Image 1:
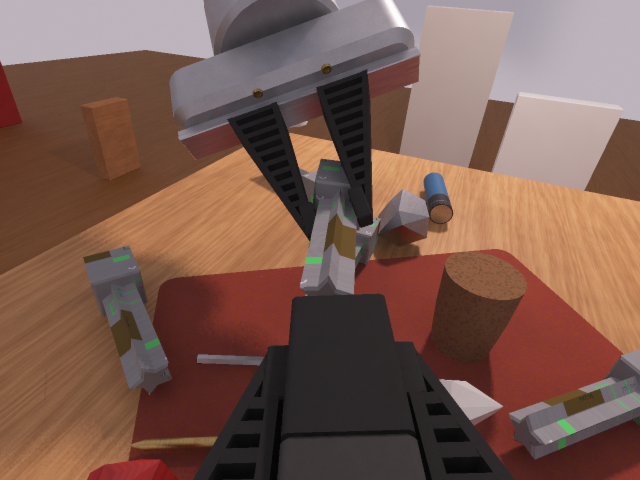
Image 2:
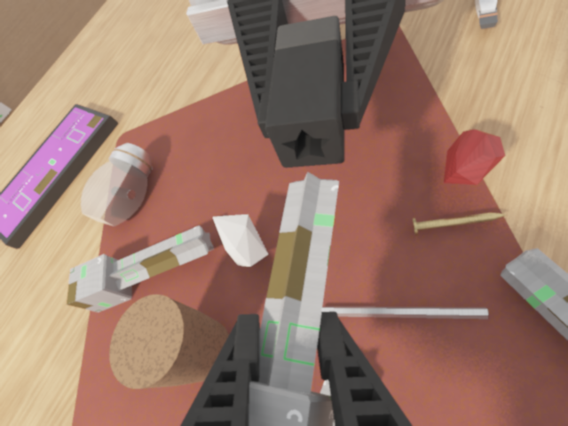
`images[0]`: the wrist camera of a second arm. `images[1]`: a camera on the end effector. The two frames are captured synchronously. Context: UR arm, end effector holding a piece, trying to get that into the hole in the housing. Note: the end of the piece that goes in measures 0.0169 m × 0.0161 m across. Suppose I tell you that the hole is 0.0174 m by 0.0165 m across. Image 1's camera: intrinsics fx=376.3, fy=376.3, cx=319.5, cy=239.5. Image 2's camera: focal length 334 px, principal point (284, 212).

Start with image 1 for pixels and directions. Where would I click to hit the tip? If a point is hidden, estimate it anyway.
(325, 299)
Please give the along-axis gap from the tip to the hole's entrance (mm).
14.5 mm
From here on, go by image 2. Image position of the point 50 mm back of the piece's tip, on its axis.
(290, 342)
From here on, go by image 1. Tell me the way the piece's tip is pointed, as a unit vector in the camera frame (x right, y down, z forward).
[-0.10, 0.54, -0.83]
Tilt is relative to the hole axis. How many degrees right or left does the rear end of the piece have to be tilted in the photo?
6° left.
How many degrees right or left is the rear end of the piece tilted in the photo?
6° right.
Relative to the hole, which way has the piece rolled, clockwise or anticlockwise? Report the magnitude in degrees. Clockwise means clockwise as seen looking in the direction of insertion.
Anticlockwise, 7°
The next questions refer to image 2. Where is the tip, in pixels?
(316, 184)
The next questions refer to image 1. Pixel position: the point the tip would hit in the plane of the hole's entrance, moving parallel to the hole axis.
(326, 334)
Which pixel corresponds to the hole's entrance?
(338, 328)
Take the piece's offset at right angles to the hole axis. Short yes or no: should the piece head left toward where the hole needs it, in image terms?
No
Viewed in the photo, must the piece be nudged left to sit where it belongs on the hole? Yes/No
No
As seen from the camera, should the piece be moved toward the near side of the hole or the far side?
near
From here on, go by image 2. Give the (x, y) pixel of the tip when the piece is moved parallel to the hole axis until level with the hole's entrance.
(317, 149)
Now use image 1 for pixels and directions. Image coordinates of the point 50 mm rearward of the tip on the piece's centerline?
(336, 219)
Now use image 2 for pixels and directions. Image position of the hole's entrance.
(306, 146)
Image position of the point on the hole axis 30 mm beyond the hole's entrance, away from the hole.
(302, 224)
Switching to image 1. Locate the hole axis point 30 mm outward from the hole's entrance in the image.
(334, 263)
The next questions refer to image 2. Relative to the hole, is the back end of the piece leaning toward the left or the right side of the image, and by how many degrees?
Toward the left side, 6 degrees
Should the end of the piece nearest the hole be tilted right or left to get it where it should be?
left
